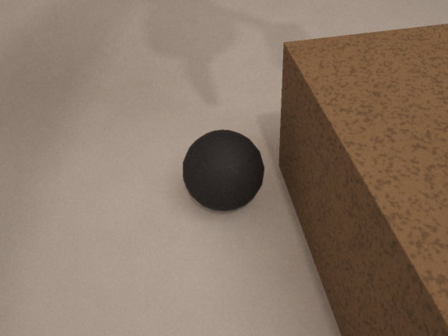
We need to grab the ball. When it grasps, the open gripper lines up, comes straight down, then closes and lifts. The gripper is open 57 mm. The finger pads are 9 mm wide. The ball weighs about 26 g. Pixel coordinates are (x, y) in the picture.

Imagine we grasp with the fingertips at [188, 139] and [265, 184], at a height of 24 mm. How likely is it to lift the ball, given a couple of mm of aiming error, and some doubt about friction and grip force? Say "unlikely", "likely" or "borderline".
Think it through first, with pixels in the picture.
Way in: clear.
The fingers overlap it by 20 mm from their tips.
Width at the pads: 43 mm
Once gripped, the pads press on it about 10° from head-on.
Weight: about 26 g
Center of mass: [223, 170], 5 mm horizontally from the middle of where it's gripped
The pads can hold that.
Answer: likely
